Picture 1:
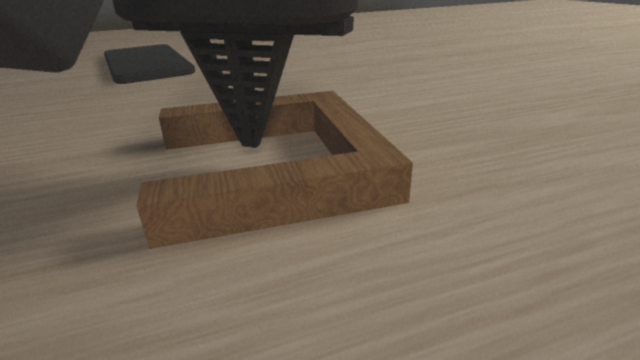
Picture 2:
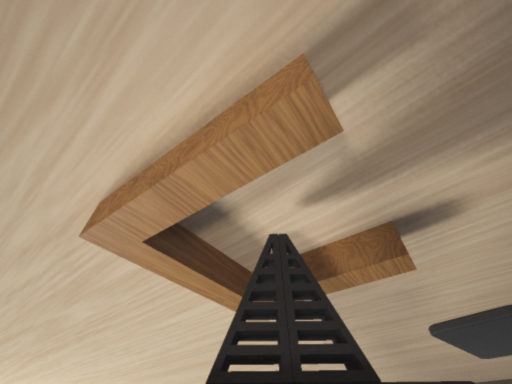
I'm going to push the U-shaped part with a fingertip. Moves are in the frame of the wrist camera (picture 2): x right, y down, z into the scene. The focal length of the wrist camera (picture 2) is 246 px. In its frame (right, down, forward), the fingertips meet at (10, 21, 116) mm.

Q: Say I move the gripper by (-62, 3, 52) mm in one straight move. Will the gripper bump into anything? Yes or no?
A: Yes

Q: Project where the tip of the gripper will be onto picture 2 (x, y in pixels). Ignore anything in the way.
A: (180, 226)

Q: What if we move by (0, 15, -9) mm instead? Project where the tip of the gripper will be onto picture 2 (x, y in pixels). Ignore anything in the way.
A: (279, 275)

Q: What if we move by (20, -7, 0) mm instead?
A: (320, 222)

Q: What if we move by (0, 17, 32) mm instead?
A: (273, 255)
